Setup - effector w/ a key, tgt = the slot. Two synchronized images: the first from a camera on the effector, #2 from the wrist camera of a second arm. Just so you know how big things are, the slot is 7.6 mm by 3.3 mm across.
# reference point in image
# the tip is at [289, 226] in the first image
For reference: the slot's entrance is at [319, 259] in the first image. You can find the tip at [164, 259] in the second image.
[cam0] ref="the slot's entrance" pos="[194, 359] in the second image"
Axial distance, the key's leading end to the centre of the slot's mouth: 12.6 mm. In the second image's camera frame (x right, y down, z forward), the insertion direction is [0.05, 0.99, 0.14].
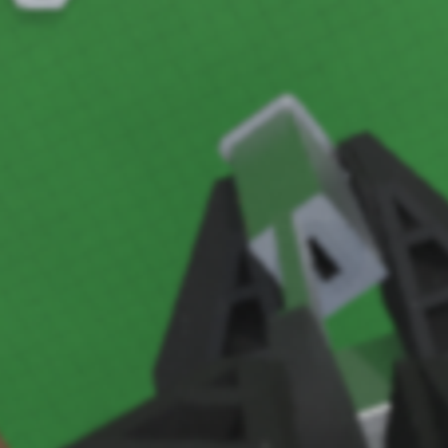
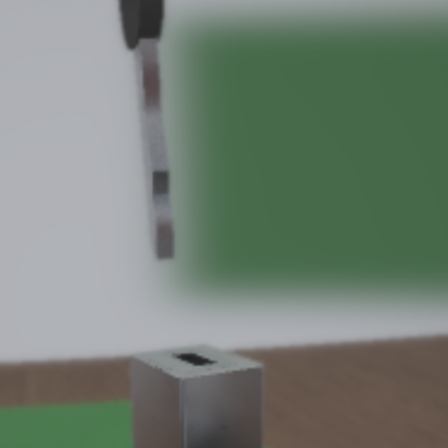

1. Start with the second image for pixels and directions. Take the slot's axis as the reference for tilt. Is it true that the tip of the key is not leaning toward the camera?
No

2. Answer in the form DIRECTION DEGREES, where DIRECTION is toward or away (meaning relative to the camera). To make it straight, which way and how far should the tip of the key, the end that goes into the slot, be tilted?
away 3

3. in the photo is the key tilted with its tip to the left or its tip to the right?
right

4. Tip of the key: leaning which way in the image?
Right

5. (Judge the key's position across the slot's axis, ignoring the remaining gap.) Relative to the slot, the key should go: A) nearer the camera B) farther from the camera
A

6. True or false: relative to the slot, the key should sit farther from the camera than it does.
False

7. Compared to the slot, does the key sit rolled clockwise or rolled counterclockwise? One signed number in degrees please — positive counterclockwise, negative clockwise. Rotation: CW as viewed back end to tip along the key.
-14
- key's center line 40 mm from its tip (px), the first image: [323, 396]
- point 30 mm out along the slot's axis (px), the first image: [357, 377]
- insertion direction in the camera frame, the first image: [-0.02, -0.28, 0.96]
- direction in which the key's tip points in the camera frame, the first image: [0.03, -0.25, 0.97]
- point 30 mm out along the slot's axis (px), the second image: [185, 136]
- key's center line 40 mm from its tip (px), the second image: [140, 3]
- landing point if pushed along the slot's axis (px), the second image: [167, 341]
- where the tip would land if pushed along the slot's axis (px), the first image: [277, 185]

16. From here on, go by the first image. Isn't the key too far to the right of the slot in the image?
No
